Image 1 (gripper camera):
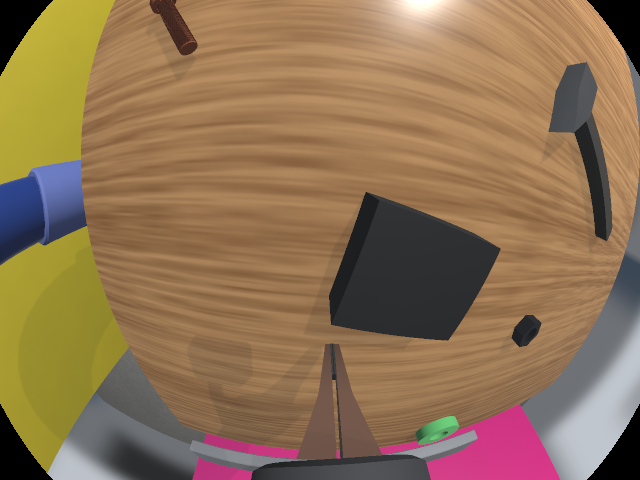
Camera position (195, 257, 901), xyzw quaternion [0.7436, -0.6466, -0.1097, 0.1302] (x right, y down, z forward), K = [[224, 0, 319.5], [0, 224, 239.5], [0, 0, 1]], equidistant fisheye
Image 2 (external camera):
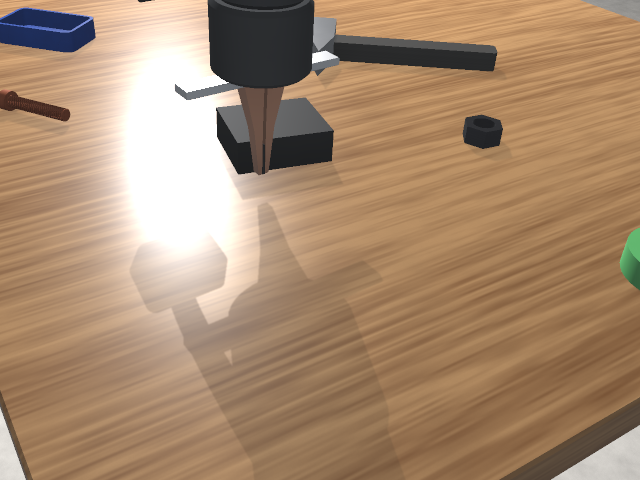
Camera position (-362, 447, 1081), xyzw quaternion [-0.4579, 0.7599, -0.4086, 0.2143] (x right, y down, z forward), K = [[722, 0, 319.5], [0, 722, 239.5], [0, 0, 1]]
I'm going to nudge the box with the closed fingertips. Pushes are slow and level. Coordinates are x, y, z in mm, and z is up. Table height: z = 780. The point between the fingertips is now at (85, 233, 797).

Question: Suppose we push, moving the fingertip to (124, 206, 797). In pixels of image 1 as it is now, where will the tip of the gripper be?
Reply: (386, 303)

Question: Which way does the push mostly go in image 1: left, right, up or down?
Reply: right

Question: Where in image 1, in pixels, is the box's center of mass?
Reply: (415, 275)

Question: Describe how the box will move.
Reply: It slides along with almost no turn.

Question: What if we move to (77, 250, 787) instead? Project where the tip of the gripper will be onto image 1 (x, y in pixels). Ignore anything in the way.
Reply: (305, 342)

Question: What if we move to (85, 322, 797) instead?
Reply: (202, 326)

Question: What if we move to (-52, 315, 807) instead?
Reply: (232, 421)

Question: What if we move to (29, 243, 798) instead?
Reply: (307, 390)

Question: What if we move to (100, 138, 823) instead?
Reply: (474, 355)

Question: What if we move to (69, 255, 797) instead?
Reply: (297, 358)
